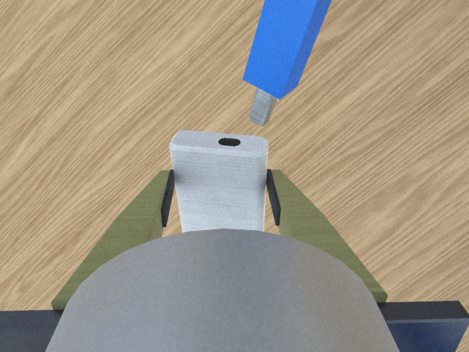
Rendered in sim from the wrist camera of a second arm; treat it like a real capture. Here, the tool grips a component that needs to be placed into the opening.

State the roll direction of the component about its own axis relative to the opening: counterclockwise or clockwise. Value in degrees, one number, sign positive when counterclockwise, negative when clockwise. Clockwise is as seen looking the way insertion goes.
-21
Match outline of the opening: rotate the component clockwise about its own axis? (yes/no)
no
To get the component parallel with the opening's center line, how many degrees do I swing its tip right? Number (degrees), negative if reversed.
15
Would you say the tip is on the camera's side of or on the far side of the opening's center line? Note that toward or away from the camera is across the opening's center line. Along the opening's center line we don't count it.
camera's side
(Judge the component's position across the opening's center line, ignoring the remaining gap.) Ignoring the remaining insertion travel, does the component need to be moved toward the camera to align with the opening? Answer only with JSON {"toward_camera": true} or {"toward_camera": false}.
{"toward_camera": false}
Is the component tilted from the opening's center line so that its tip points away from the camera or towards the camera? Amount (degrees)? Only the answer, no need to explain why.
away, 4°
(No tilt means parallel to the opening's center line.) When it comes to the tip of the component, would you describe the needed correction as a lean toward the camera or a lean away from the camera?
Toward
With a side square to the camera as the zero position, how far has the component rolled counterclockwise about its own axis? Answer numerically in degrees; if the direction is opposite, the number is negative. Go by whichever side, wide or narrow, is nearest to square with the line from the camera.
-19
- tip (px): (257, 121)
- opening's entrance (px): (229, 142)
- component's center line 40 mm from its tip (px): (297, 4)
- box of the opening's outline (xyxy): [218, 137, 240, 146]
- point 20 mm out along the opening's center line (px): (228, 95)
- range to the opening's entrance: 14.3 cm
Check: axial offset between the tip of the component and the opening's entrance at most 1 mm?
no
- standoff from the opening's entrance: 0.014 m
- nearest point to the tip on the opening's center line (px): (228, 109)
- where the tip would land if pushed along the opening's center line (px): (256, 154)
